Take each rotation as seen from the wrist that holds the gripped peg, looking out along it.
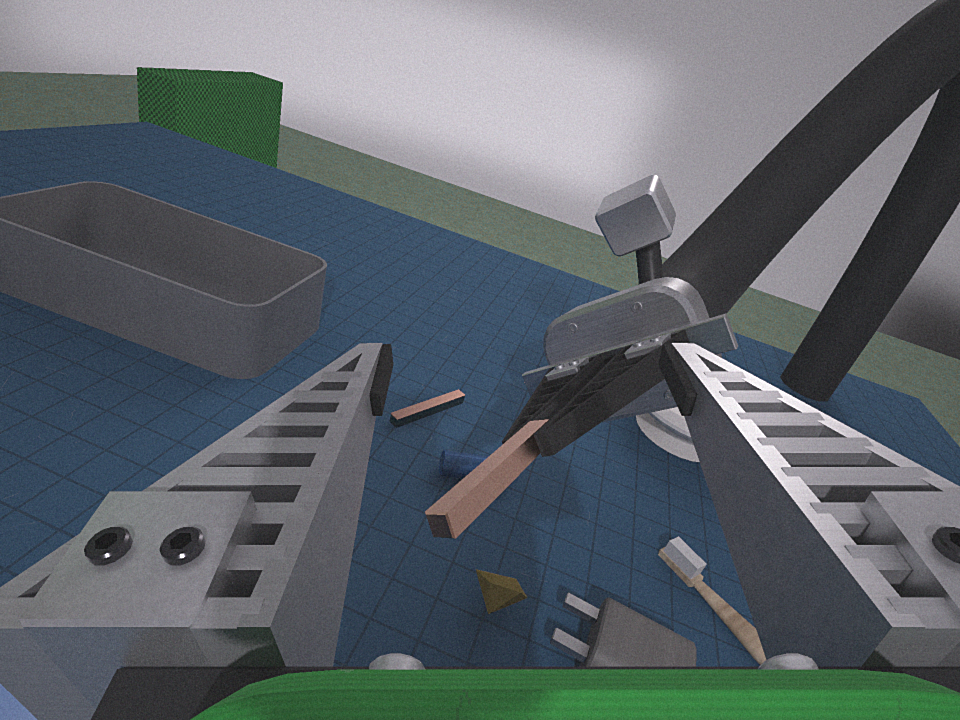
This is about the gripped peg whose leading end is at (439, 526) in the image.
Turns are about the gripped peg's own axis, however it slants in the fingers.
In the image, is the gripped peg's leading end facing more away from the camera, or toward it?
Toward
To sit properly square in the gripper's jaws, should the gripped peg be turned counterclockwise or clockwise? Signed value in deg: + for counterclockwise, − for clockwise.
-7
